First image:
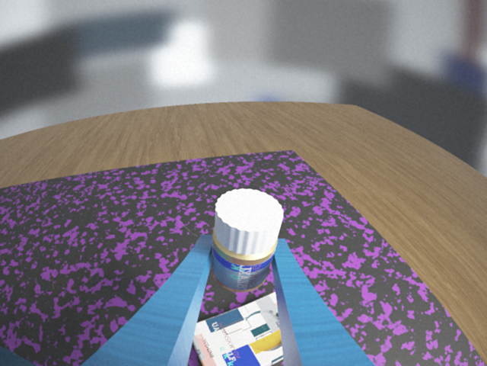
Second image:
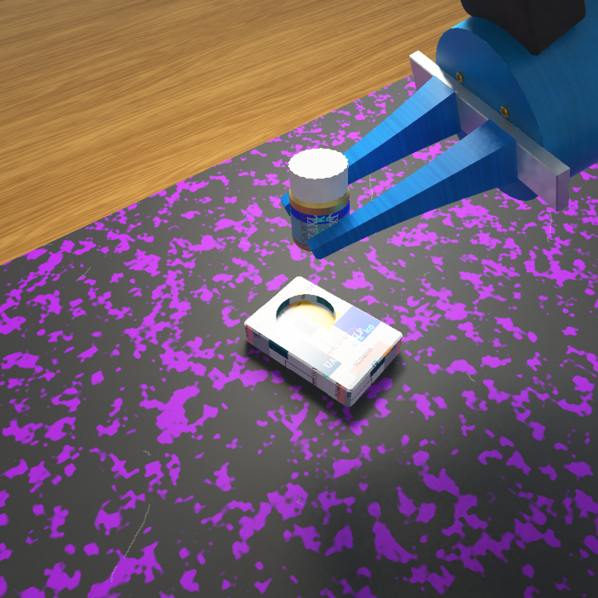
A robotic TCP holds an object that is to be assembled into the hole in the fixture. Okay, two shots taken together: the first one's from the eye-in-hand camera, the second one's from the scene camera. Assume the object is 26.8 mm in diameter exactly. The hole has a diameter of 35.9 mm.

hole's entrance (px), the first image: [265, 329]
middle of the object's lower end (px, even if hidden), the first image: [239, 271]
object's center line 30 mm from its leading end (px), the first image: [246, 227]
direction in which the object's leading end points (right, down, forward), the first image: [-0.11, 0.84, 0.52]
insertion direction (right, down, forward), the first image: [-0.04, 0.85, 0.53]
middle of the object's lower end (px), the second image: [320, 238]
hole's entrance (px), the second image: [305, 315]
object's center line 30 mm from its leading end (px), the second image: [318, 183]
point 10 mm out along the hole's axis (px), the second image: [305, 304]
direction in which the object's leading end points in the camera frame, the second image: [0.05, 0.73, 0.68]
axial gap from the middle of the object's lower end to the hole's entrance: 77.1 mm
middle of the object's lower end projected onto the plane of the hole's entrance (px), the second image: [320, 341]
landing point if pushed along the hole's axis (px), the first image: [236, 329]

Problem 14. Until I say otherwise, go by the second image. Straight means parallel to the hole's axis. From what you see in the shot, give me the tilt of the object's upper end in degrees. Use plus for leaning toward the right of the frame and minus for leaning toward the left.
-2°

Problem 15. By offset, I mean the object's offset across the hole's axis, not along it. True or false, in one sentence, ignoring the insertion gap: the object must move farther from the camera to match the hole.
True, it must move farther from the camera.

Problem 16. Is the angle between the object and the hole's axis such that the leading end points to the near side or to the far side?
near side
